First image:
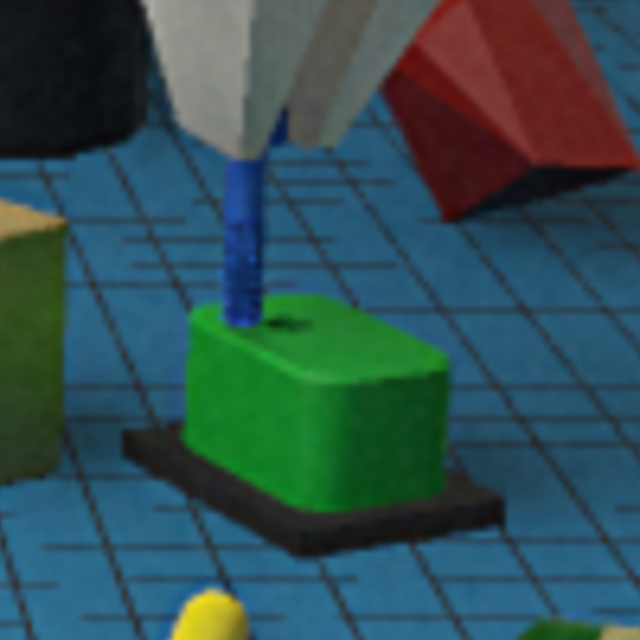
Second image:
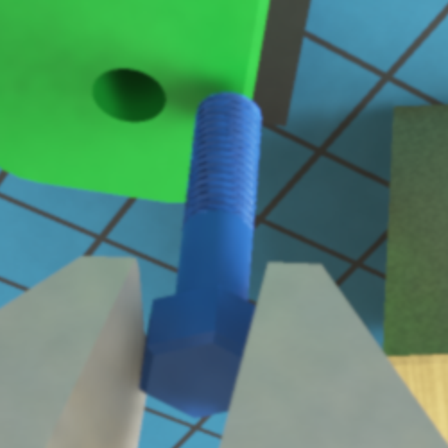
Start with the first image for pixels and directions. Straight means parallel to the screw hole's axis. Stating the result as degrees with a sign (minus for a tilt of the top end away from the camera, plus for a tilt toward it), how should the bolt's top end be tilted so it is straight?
-3°
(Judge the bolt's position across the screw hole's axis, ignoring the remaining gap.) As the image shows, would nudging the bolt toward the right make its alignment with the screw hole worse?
No
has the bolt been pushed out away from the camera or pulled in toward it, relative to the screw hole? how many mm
pulled in toward the camera, 6.3 mm
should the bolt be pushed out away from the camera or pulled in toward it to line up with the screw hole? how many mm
pushed out away from the camera, 6.3 mm
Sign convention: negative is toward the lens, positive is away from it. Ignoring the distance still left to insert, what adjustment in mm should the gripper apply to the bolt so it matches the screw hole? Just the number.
6.3
